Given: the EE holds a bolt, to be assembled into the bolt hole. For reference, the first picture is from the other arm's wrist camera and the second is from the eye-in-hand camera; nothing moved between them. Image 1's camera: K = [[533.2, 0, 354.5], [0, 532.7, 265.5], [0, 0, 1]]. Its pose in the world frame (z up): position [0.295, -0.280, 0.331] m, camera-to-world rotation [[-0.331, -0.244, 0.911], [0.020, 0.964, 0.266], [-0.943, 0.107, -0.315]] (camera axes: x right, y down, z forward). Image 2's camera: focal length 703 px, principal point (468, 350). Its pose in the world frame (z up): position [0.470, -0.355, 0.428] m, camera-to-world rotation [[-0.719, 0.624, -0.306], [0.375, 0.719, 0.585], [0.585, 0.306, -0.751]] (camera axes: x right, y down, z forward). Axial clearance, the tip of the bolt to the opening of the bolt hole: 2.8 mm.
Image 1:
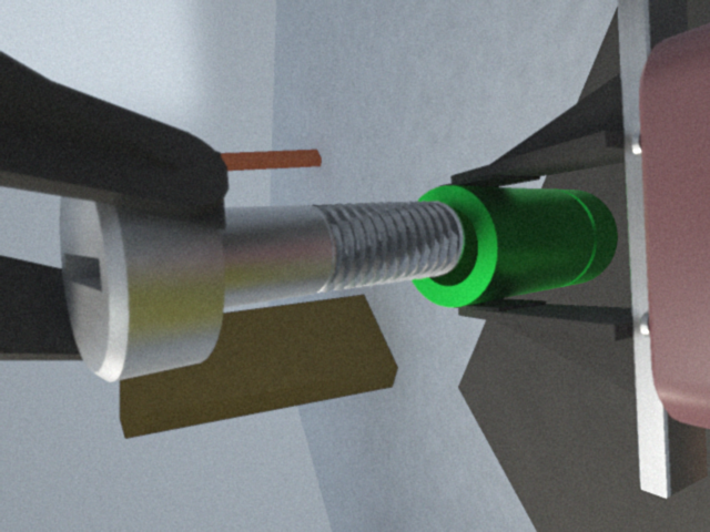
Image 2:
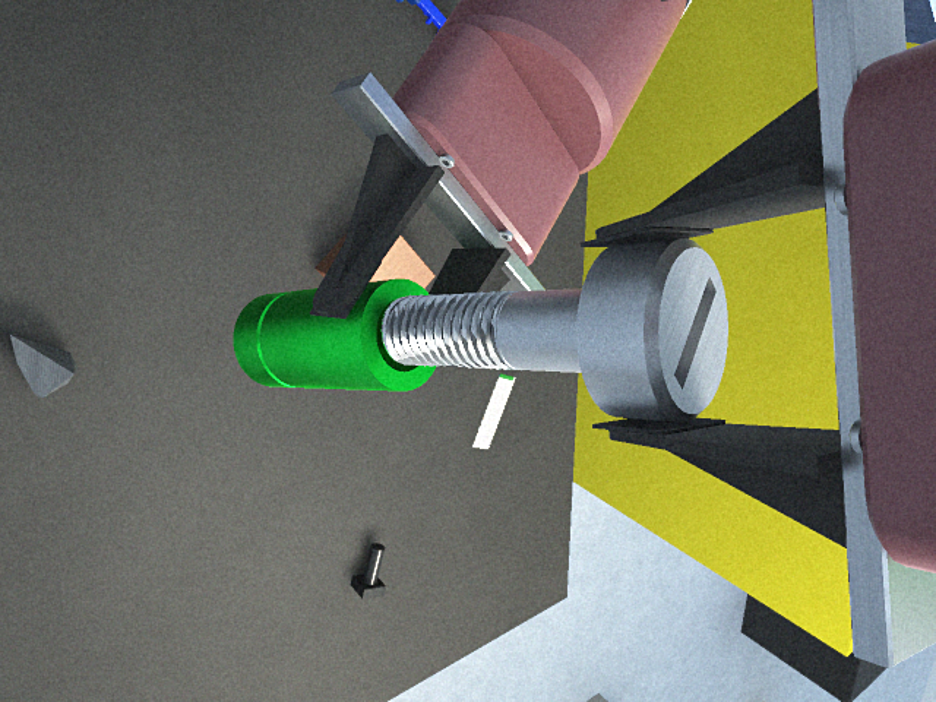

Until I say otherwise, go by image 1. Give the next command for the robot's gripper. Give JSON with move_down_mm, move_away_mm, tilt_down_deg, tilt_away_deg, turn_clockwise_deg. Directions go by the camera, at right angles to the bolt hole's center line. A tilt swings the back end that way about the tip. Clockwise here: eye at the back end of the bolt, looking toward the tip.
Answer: {"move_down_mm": 2.5, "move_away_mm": -0.2, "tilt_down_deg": -1, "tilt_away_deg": -2, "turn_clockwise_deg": 0}
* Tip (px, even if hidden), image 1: (437, 238)
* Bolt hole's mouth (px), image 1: (445, 246)
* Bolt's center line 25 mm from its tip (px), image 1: (364, 244)
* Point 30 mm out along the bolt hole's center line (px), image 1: (360, 253)
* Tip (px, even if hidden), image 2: (405, 330)
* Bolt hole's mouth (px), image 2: (404, 334)
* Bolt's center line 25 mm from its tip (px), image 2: (471, 330)
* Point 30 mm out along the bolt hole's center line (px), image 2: (483, 331)
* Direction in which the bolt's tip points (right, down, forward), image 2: [-0.75, -0.02, 0.66]
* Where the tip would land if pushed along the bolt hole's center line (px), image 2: (398, 330)
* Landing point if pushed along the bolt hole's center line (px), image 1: (444, 237)
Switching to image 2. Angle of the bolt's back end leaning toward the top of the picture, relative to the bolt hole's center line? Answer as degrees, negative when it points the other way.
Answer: -2
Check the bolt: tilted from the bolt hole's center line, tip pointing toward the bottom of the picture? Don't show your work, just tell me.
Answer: No
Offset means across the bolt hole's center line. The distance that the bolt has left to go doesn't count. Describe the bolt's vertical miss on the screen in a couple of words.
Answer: Too far up
